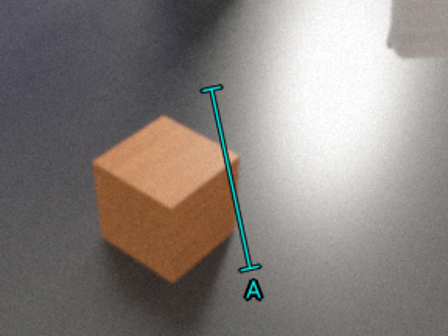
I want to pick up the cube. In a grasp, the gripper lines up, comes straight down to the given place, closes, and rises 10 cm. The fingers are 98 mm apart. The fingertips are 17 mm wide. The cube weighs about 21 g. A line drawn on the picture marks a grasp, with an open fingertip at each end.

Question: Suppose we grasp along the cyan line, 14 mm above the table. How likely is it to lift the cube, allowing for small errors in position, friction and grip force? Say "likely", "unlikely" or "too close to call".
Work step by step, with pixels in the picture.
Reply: Open fingertips: [211, 89] and [249, 268]
Way in: clear.
The fingers overlap it by 19 mm from their tips.
They meet a corner or a slope.
That's too steep for friction to hold.
Answer: unlikely
